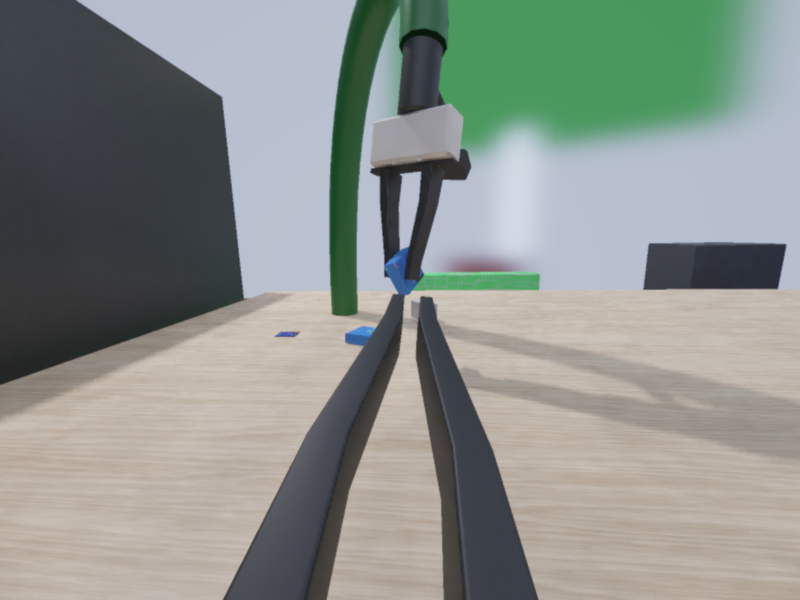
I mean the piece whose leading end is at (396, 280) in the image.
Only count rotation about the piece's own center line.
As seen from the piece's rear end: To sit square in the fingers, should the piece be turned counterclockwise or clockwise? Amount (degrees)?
15° counterclockwise

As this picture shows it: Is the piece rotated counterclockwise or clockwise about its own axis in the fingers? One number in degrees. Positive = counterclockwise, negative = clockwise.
15

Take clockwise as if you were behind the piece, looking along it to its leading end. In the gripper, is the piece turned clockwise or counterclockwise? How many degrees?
15° clockwise

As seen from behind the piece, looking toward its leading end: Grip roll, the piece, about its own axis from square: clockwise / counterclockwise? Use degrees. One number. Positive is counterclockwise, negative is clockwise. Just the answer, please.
-15

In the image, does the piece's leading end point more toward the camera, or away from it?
toward
